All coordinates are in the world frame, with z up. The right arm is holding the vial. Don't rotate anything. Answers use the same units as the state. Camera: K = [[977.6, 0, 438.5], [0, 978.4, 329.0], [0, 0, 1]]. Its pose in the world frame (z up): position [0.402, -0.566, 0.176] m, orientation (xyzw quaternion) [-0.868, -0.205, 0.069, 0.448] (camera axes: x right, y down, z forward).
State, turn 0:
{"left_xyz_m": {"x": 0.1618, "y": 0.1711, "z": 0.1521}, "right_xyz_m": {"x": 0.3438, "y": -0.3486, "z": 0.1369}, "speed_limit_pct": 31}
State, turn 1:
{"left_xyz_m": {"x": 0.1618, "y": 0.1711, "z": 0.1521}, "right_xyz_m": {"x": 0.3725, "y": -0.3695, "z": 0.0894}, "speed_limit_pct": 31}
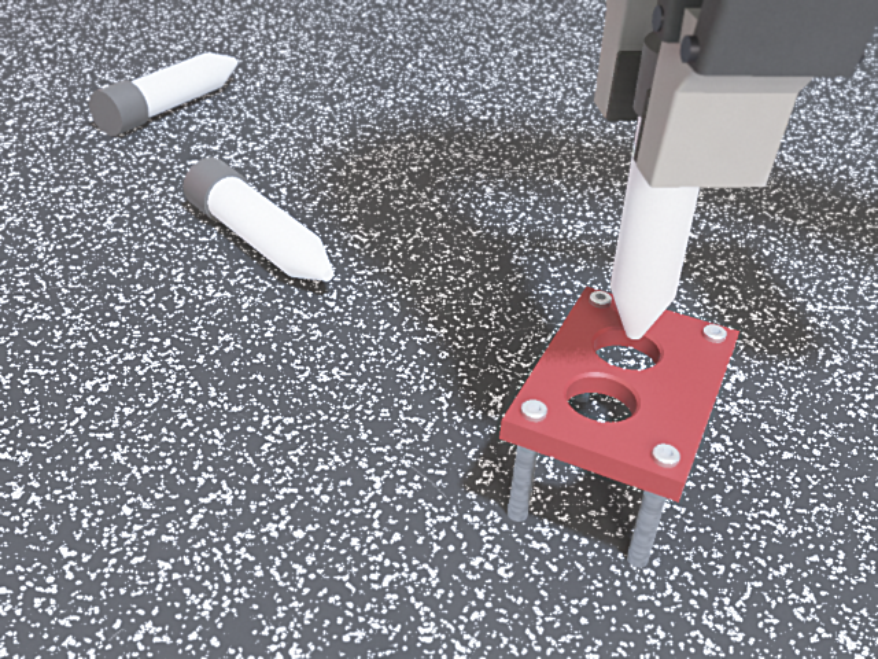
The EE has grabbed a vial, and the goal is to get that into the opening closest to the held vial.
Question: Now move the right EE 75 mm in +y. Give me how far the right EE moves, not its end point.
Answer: {"x": 0.0000, "y": 0.0750, "z": 0.0000}
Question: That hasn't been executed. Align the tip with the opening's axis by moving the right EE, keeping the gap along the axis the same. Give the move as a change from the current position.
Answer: {"x": -0.0009, "y": 0.0001, "z": 0.0000}
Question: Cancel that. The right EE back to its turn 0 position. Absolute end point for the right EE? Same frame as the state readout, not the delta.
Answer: {"x": 0.3438, "y": -0.3486, "z": 0.1369}
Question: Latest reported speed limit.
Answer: 31%
